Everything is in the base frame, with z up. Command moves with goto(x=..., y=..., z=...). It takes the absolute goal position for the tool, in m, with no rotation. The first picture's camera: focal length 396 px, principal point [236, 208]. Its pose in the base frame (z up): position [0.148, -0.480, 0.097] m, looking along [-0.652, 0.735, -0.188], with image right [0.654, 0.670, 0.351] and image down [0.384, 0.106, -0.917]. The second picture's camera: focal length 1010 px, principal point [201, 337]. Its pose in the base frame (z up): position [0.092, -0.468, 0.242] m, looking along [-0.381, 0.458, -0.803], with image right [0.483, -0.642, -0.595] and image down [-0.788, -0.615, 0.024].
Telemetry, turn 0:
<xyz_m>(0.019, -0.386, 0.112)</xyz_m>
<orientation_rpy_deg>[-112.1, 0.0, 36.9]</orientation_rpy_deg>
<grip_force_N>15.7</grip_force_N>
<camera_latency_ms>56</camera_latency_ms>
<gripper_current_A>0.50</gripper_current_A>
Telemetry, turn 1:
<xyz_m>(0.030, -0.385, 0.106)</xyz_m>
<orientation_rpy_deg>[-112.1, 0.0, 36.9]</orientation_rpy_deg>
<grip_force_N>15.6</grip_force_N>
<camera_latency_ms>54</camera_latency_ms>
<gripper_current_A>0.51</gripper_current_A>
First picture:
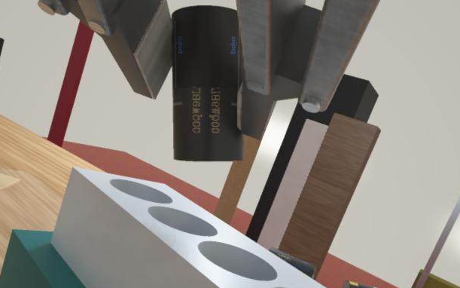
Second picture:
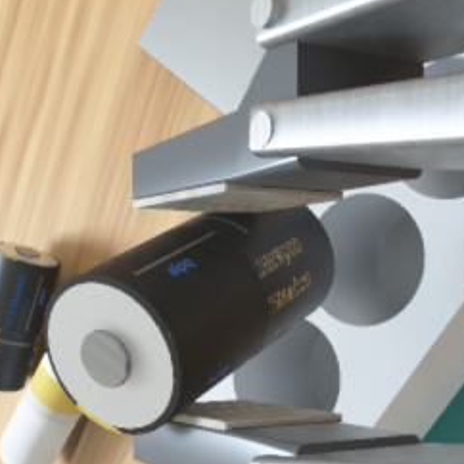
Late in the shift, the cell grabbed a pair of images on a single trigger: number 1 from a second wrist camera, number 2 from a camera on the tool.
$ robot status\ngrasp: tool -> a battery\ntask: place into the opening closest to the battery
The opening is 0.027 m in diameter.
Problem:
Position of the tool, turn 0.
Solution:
(0.019, -0.386, 0.112)
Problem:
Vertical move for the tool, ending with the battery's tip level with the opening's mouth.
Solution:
goto(x=0.030, y=-0.385, z=0.083)
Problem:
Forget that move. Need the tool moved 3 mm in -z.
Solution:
goto(x=0.030, y=-0.385, z=0.103)
